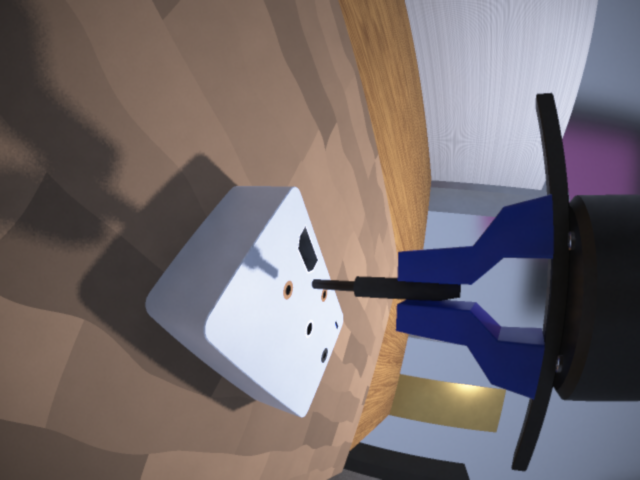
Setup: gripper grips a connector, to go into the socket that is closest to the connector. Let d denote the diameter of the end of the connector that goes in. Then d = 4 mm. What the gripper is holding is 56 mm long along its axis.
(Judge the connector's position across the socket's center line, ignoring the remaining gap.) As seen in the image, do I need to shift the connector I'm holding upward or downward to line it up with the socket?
downward
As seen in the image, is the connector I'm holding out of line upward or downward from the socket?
upward
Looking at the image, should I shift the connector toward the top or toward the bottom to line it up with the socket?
Shift it toward the bottom of the image.
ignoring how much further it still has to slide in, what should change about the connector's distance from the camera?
make it farther
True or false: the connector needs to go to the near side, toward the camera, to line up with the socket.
False
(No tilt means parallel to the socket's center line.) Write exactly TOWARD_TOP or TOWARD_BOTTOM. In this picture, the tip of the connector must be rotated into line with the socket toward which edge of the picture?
TOWARD_TOP
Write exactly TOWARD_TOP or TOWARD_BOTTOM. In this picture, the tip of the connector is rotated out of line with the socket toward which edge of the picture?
TOWARD_BOTTOM
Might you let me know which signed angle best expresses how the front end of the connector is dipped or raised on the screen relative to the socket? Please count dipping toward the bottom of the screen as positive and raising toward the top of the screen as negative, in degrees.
+5°
